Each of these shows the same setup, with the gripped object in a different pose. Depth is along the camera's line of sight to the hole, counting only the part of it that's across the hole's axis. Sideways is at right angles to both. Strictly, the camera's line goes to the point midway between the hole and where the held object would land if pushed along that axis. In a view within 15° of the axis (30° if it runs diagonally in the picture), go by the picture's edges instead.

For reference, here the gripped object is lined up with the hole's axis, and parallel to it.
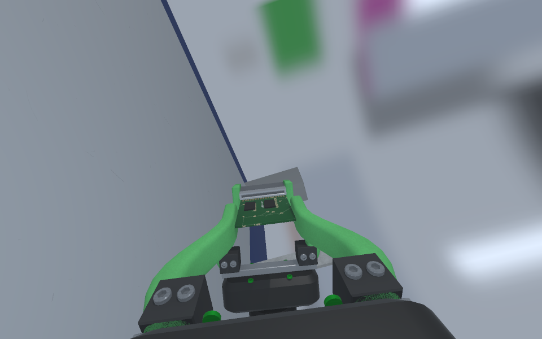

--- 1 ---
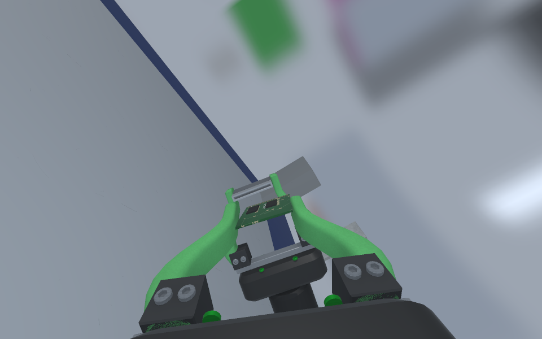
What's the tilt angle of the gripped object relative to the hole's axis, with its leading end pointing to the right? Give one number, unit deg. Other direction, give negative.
6
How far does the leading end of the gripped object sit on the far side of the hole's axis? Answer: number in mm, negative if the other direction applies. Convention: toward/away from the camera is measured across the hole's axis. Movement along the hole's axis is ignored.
-0.6
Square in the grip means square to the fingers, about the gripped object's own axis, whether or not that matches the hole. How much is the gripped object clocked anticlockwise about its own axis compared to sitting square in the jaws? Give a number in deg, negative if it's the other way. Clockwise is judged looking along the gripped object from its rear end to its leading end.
12
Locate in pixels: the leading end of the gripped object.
(268, 201)
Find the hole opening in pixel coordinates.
(252, 191)
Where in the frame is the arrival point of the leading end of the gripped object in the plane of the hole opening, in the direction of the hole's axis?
(266, 190)

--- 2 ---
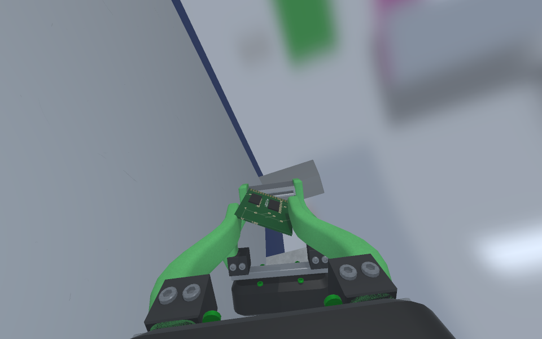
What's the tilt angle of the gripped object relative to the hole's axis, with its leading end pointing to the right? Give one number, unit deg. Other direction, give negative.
5
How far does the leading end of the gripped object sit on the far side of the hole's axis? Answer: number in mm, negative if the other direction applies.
0.1
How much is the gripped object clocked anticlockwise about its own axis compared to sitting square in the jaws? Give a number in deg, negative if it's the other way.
-23
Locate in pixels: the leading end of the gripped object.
(270, 195)
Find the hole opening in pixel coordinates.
(270, 195)
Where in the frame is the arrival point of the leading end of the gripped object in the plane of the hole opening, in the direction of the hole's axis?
(270, 195)

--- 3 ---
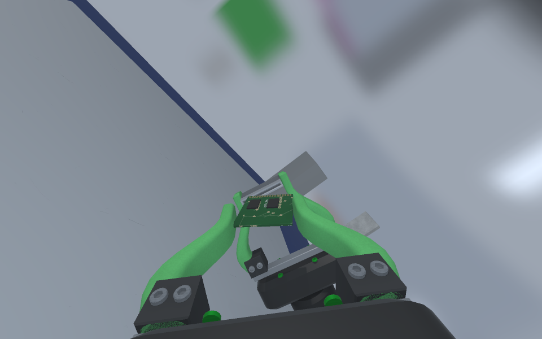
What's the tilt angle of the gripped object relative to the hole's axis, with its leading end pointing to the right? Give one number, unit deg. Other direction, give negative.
10
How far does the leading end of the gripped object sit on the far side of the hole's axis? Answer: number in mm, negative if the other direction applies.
-2.4
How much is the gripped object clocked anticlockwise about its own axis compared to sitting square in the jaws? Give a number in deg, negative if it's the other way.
0
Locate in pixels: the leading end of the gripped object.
(270, 195)
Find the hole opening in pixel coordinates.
(261, 193)
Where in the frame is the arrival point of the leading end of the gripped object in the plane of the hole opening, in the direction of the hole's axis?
(269, 189)

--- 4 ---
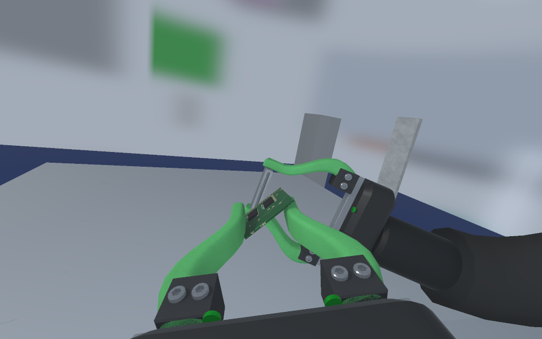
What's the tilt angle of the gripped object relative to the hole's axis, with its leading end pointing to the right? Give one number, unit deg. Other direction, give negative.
-4
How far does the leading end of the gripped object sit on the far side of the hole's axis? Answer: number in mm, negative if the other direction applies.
5.3
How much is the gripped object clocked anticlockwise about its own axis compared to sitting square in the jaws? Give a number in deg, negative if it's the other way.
31
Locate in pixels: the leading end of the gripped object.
(262, 201)
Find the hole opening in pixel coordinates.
(261, 193)
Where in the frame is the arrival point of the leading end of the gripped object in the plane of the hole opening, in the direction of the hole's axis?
(262, 199)

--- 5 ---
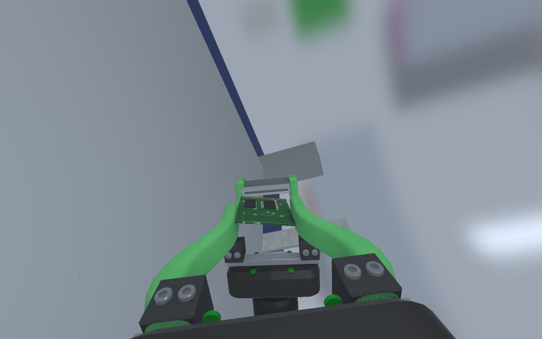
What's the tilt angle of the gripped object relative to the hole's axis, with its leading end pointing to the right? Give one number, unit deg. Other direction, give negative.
-4
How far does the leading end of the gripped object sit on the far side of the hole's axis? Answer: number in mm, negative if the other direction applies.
1.9
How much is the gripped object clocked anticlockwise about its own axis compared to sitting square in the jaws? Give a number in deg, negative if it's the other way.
-11
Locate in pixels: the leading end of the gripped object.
(263, 198)
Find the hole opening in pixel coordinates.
(266, 191)
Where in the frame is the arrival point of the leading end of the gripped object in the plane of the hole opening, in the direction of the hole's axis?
(263, 193)

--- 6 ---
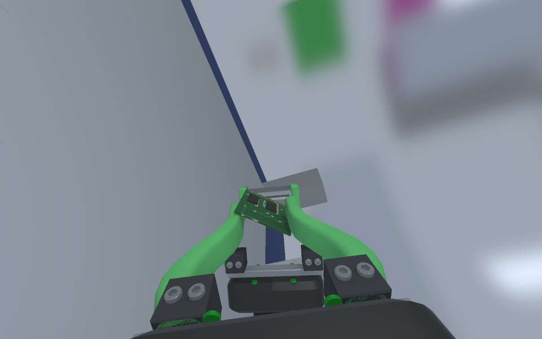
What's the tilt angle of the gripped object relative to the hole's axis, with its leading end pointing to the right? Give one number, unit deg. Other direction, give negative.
0
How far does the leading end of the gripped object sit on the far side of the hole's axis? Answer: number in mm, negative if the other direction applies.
-3.1
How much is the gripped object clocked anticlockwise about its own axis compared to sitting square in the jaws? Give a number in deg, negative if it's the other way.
-29
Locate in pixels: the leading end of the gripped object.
(266, 198)
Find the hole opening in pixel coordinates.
(268, 197)
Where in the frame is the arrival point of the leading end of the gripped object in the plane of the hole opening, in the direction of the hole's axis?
(267, 193)

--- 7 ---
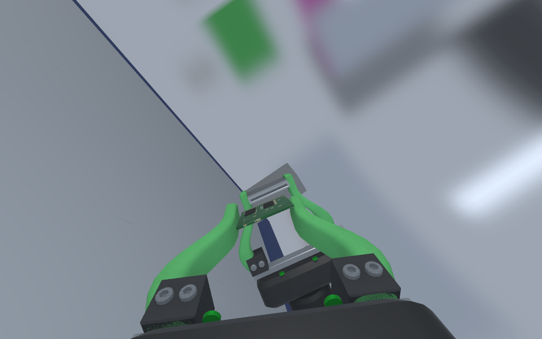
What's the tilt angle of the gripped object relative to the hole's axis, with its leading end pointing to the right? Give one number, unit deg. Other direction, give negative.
1
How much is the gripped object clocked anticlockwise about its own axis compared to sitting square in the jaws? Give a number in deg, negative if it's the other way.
15
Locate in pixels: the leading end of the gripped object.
(263, 204)
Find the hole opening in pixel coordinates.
(269, 192)
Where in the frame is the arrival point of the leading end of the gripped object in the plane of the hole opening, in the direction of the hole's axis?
(260, 196)
